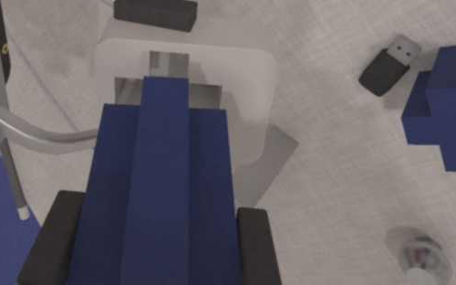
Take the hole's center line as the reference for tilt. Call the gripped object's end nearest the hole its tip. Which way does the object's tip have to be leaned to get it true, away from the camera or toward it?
Away

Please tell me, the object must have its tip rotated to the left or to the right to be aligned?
To the right.

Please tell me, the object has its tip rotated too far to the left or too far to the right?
Too far to the left.

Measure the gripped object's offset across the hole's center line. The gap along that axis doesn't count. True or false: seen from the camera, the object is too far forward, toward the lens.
True

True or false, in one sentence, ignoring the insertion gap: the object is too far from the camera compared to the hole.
False, it is not too far from the camera.
